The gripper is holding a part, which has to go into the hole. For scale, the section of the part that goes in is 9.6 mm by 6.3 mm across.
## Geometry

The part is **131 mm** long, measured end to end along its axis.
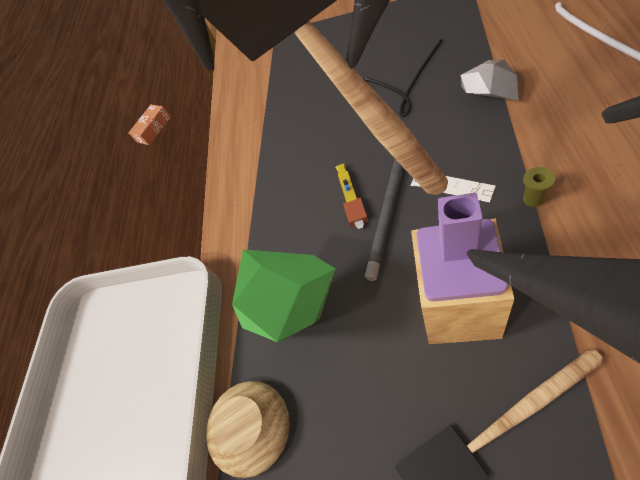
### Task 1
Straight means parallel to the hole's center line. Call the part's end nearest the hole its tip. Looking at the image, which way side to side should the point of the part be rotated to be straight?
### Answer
Left
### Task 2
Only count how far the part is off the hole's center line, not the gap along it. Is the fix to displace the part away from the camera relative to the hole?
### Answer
No
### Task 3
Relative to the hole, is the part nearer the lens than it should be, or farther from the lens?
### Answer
Farther
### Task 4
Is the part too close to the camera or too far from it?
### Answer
Too far
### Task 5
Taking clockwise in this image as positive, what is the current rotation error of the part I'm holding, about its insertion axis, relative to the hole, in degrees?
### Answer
-4.4°
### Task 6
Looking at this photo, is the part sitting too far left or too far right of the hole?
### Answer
It's sitting too far left.
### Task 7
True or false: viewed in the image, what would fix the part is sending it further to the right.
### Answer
True
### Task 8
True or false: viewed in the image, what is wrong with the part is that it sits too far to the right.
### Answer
False
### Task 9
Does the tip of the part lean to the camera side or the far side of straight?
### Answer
It leans to the far side, by 2.5°.
